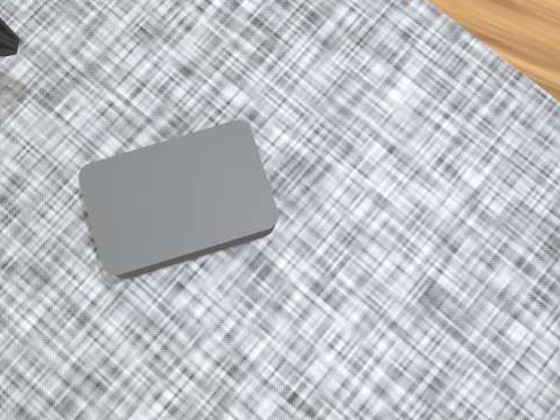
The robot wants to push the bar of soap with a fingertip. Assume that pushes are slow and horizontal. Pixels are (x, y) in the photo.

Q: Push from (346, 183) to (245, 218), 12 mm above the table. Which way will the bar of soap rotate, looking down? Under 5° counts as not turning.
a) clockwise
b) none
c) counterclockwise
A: a

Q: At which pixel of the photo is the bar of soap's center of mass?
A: (180, 201)

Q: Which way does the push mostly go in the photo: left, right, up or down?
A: left
